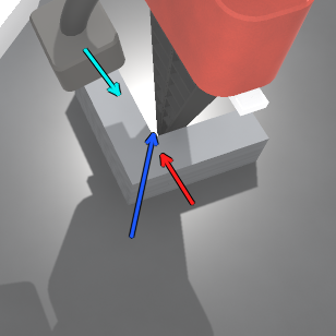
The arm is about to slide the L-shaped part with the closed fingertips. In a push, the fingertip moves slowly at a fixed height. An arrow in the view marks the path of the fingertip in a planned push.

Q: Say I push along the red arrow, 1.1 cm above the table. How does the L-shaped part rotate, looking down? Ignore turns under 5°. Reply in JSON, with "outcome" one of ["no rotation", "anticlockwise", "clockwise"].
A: {"outcome": "no rotation"}
